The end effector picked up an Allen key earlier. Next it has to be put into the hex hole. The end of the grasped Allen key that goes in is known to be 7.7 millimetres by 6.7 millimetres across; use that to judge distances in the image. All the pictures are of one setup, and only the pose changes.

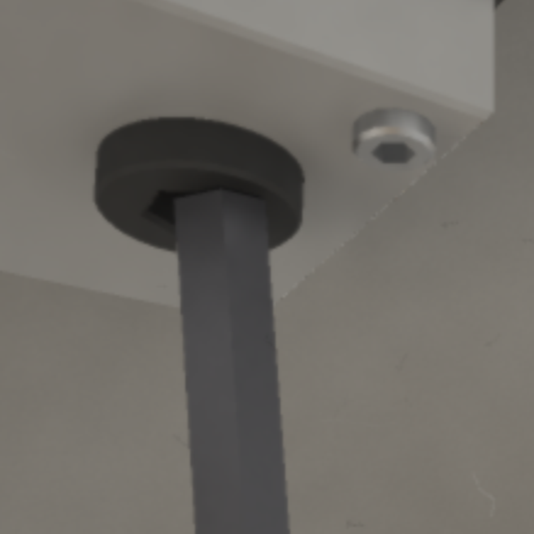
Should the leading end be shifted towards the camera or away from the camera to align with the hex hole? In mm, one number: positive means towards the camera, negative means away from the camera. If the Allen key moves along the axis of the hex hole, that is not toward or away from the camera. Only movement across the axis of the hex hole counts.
-3.7

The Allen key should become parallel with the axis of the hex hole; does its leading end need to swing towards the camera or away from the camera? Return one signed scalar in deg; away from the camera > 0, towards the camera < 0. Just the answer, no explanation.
4

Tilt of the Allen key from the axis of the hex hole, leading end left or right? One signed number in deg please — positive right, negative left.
-7
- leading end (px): (219, 203)
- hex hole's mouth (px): (199, 216)
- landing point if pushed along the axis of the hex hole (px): (219, 196)

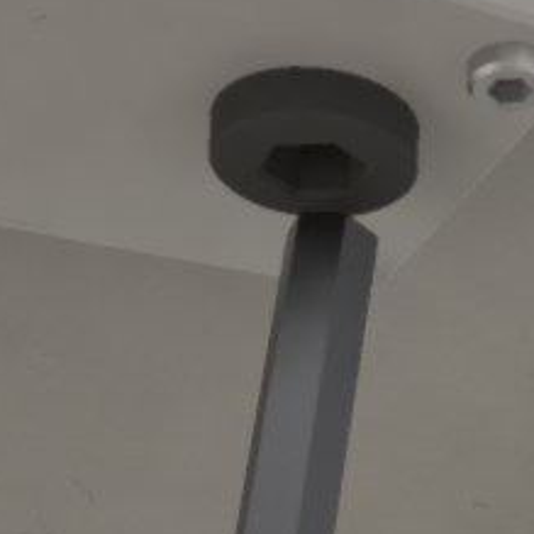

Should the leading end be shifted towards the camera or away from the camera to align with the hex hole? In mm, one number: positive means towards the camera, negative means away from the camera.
4.7

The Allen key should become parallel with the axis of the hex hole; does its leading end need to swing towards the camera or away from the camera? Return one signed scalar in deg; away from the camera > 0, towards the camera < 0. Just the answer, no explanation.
-1

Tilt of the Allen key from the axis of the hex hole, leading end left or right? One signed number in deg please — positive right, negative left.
7
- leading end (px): (333, 230)
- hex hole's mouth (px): (314, 172)
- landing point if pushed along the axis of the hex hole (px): (334, 202)

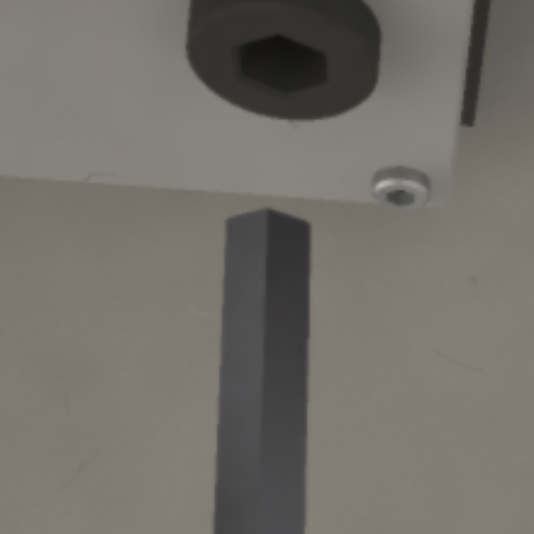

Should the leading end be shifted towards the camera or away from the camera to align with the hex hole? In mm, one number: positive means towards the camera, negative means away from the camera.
-0.1

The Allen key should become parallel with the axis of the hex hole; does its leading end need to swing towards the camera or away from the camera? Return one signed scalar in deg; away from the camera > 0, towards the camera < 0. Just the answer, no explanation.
-2

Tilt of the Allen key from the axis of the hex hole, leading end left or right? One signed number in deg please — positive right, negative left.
-3
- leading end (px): (269, 228)
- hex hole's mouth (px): (283, 69)
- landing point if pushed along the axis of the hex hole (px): (283, 68)

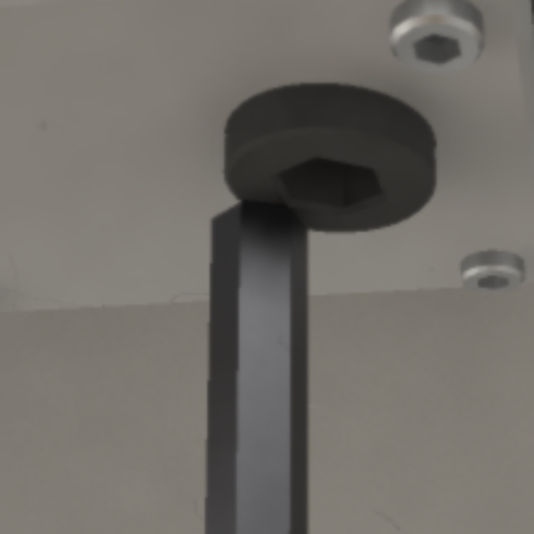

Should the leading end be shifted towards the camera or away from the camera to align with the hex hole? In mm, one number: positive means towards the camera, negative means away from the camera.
4.9

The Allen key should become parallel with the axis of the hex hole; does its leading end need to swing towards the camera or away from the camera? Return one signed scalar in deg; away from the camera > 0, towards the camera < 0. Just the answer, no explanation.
0

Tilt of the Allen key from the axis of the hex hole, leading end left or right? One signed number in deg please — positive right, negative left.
-1
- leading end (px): (260, 219)
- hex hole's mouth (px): (331, 188)
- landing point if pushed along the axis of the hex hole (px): (260, 213)
